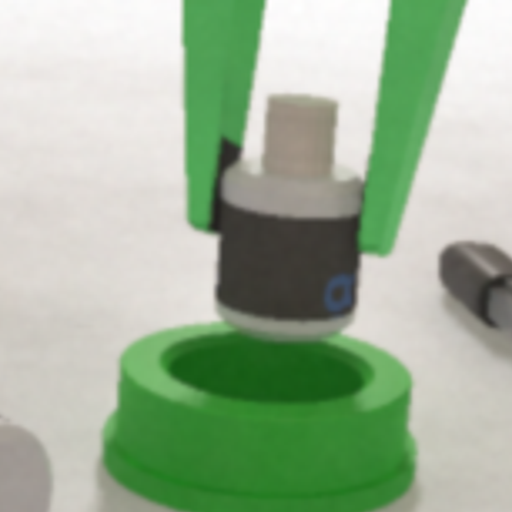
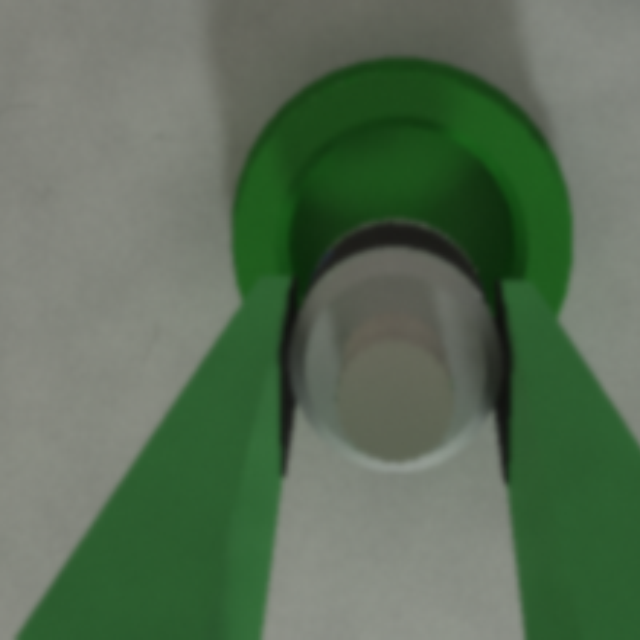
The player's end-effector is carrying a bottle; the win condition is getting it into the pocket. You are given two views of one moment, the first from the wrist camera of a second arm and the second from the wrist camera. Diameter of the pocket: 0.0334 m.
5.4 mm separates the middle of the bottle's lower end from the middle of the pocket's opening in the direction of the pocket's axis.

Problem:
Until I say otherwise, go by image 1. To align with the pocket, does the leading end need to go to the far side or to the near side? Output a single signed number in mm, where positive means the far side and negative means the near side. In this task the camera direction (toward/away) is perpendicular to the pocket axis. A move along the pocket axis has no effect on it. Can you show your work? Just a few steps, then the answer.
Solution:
Leading end at (284, 323), pocket at (267, 365)
Gap along the axis ≈ 5.4 mm
Pushed straight in, it lands at (281, 352)
Its miss has a component of 13.9 px to the far side
Scale that way ≈ 1.88 px/mm
Offset = 13.9 / 1.88 = 7.4 mm
Answer: -7.4
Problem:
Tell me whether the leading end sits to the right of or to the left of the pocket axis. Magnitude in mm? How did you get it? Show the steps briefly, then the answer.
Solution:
Leading end at (284, 323), pocket at (267, 365)
Gap along the axis ≈ 5.4 mm
Pushed straight in, it lands at (281, 352)
Its miss has a component of 12.9 px right
Scale that way ≈ 5.83 px/mm
Offset = 12.9 / 5.83 = 2.2 mm
Answer: Right, 2.2 mm
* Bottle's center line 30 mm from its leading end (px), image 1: (298, 154)
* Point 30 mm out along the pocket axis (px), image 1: (281, 193)
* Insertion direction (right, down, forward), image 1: [-0.09, 0.98, 0.20]
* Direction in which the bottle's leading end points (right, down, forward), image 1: [-0.09, 0.98, 0.19]
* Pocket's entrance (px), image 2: (401, 243)
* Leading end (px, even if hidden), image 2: (395, 307)
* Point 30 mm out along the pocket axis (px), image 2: (401, 291)
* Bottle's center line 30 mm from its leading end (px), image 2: (395, 373)
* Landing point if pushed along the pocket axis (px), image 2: (395, 297)
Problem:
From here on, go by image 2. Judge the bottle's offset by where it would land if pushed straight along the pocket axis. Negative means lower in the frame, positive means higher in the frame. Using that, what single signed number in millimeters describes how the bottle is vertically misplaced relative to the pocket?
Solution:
-7.7 mm
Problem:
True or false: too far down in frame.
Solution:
True
